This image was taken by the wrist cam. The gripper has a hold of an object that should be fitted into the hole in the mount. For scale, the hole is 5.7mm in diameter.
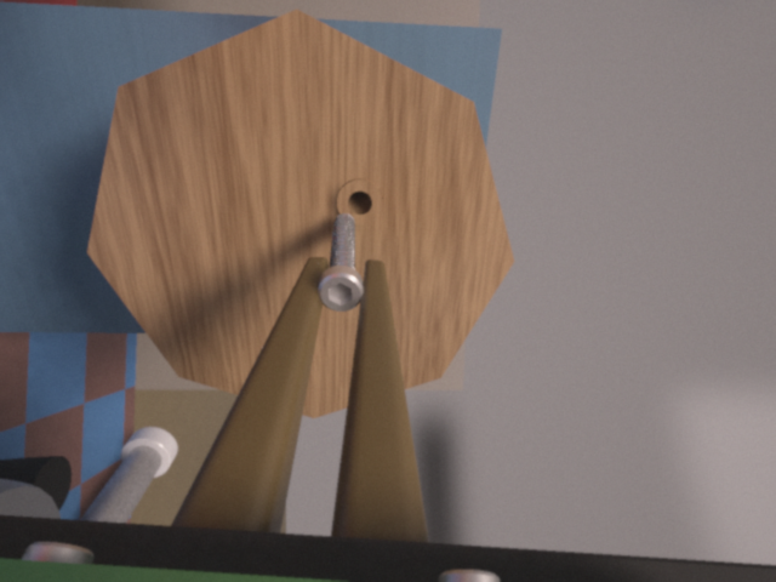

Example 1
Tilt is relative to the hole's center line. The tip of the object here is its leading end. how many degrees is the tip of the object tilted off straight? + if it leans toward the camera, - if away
+3°
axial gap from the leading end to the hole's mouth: 1.2 mm
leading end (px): [344, 222]
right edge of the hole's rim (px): [372, 204]
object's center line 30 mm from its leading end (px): [341, 284]
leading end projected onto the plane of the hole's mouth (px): [344, 221]
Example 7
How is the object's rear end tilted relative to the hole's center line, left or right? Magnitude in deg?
right, 1°
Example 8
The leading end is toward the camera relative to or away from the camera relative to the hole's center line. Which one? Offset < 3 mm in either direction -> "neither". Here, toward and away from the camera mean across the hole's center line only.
away
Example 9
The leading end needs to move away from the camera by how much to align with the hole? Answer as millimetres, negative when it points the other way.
-4.7
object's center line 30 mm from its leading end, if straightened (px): [338, 277]
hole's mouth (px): [360, 203]
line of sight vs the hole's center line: 16°
